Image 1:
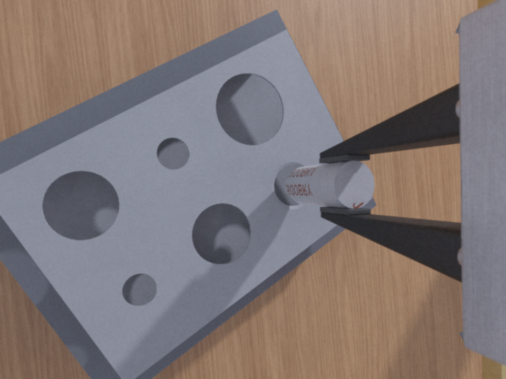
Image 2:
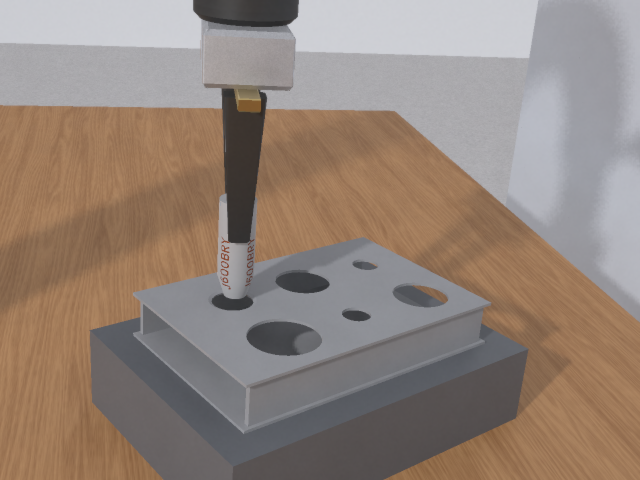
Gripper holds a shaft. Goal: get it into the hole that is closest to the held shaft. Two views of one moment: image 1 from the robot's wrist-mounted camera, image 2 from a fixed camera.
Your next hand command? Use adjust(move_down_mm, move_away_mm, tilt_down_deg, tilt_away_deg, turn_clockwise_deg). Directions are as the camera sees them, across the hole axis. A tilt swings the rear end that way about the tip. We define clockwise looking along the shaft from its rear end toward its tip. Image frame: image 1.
adjust(-0.1, 1.1, 0, 0, 0)
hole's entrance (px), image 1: [293, 185]
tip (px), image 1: [294, 185]
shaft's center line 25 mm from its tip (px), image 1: [317, 185]
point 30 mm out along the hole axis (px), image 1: [321, 185]
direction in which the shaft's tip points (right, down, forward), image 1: [-0.36, 0.01, 0.93]
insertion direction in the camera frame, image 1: [-0.36, 0.00, 0.93]
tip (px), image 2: [234, 294]
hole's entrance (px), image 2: [232, 299]
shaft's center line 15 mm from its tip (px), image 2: [235, 268]
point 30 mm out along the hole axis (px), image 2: [234, 249]
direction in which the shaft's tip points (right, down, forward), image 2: [-0.07, 0.92, 0.38]
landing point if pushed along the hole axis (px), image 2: [234, 299]
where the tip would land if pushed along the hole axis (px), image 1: [291, 185]
